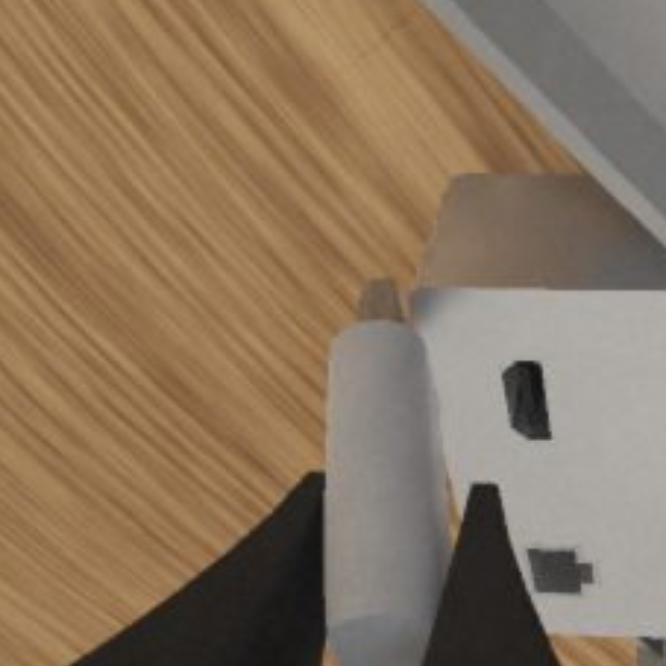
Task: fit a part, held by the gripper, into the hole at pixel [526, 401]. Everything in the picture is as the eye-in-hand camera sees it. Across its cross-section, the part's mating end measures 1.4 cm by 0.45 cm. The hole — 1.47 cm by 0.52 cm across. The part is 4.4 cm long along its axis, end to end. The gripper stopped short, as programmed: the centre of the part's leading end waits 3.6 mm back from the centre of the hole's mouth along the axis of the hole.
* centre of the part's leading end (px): (386, 322)
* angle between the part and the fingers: 14°
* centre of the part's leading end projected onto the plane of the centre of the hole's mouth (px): (393, 302)
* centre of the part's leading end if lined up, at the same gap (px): (522, 422)

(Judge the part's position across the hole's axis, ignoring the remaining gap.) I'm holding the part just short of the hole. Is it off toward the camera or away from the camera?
It's off toward the camera.

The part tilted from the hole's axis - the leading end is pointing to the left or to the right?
left

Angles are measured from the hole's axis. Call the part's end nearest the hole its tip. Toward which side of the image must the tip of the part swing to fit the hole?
Right
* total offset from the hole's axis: 2.2 cm
